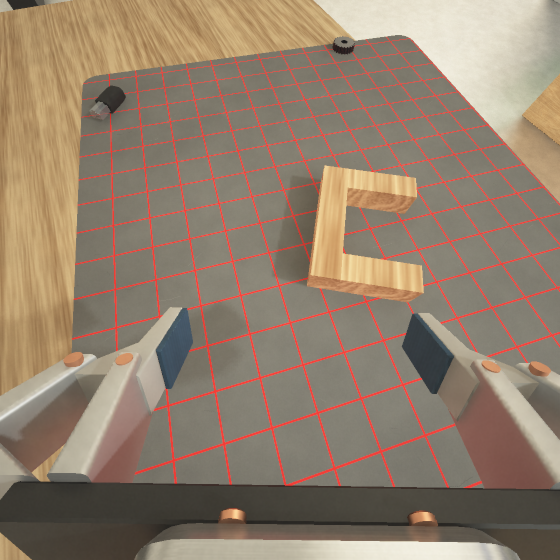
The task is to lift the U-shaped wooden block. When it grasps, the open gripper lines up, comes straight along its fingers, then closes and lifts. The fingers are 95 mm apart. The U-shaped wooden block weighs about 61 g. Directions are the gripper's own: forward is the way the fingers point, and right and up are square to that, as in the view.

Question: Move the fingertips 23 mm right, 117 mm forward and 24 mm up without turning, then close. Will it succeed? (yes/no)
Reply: yes

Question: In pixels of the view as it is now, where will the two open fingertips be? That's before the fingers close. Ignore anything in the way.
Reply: [261, 213] and [376, 216]

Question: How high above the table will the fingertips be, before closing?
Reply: 15 mm
